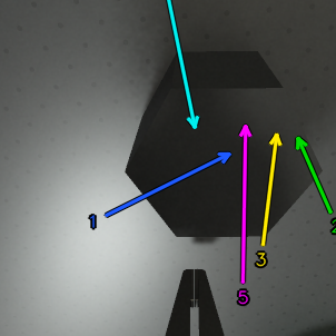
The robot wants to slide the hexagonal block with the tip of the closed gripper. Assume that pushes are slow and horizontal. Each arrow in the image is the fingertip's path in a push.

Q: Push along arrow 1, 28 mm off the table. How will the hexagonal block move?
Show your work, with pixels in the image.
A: The push goes from (106, 215) to (229, 154).
In the image, it goes mostly right.
The center of mass is at (218, 139). Projected to the push's height, it's at (221, 157).
The push's line passes through the center of mass.
Pushing right, through the center of mass, slides it with almost no turn.
Answer: It slides along with almost no turn.
